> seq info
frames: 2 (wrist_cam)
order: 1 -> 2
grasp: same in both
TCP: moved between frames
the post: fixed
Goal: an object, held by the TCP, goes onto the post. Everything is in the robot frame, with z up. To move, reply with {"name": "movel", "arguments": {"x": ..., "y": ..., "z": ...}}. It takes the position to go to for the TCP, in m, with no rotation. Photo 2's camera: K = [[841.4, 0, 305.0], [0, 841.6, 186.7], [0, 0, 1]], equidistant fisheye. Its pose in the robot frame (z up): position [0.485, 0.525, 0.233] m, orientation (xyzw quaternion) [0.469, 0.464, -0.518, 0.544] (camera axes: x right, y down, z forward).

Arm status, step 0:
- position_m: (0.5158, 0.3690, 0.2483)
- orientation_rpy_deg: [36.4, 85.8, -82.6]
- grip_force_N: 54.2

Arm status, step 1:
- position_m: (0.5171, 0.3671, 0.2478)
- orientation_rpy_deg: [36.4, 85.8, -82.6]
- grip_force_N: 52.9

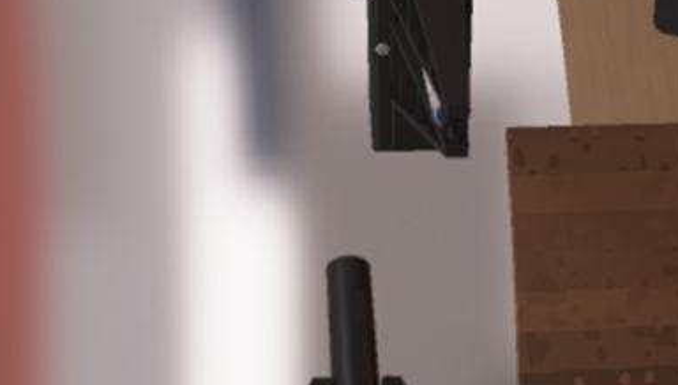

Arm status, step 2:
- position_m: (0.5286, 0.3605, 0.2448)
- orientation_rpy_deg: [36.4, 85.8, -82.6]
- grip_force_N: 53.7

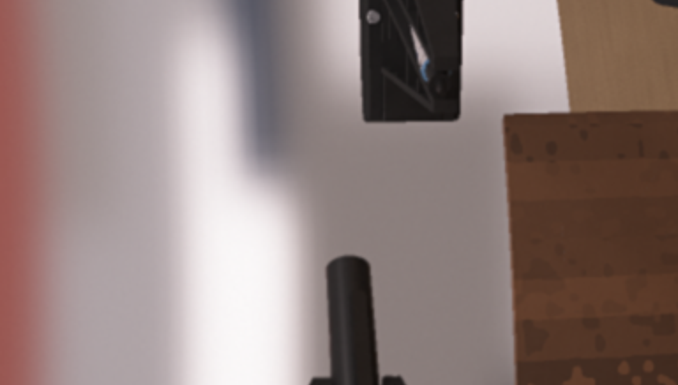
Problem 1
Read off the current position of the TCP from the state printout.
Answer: (0.5286, 0.3605, 0.2448)
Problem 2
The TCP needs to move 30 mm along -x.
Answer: {"name": "movel", "arguments": {"x": 0.4986, "y": 0.3605, "z": 0.2448}}
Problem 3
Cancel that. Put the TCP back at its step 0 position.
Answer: {"name": "movel", "arguments": {"x": 0.5158, "y": 0.3690, "z": 0.2483}}
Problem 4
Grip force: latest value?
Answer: 53.7 N
